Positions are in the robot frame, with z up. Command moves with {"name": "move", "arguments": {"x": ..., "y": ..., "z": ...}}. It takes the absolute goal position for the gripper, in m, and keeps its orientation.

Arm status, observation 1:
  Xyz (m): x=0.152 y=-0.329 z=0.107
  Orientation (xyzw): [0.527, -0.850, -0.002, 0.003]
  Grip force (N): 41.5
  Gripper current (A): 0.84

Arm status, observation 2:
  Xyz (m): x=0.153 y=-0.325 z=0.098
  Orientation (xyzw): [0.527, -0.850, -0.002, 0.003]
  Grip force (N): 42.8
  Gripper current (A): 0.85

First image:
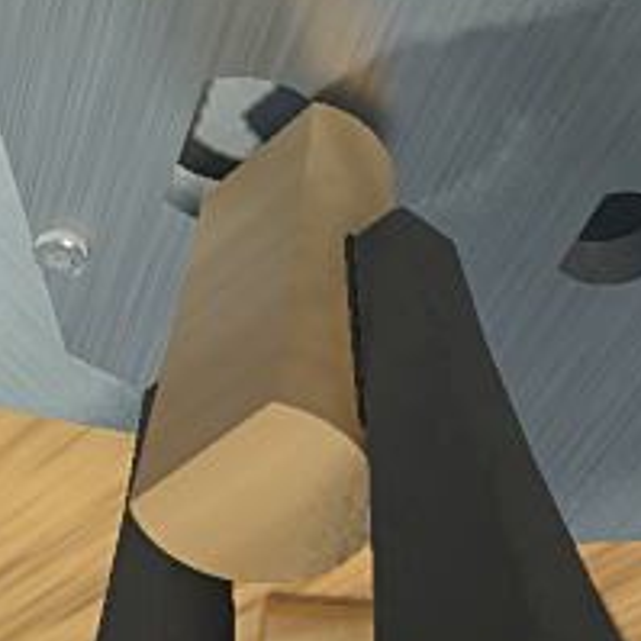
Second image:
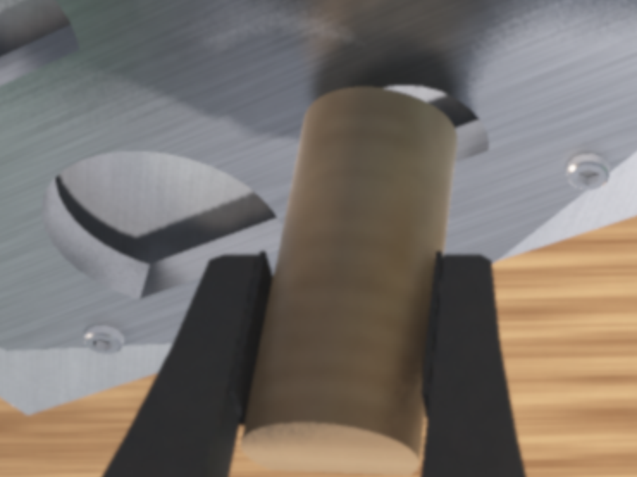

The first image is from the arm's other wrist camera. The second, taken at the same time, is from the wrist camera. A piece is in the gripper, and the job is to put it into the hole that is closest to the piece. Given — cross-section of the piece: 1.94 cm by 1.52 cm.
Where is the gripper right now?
x=0.153 y=-0.325 z=0.098

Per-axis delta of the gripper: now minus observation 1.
x=0.001 y=0.004 z=-0.009

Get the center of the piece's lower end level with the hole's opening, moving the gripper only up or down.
{"name": "move", "arguments": {"x": 0.153, "y": -0.325, "z": 0.095}}
